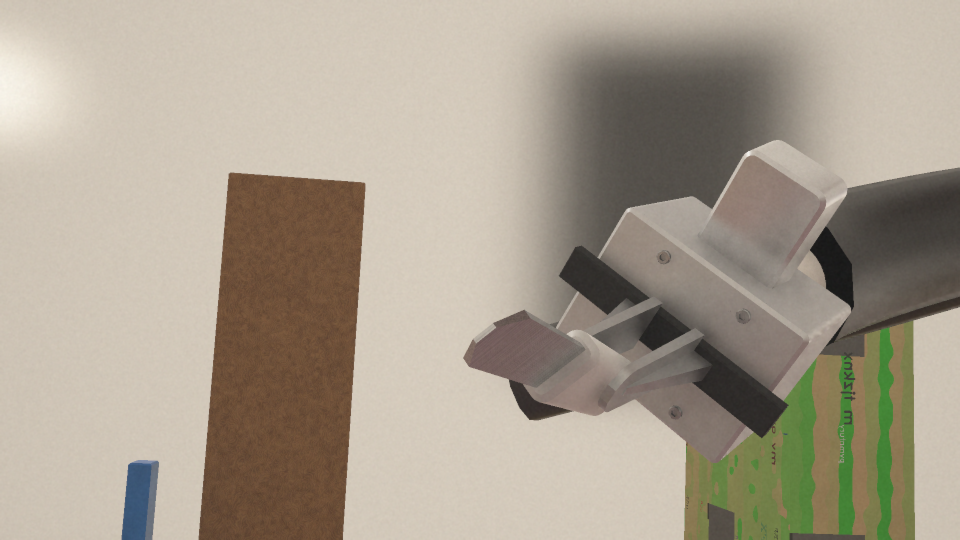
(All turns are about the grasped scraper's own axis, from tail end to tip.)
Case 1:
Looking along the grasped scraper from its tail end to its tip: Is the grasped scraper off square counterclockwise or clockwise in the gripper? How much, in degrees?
counterclockwise, 13 deg
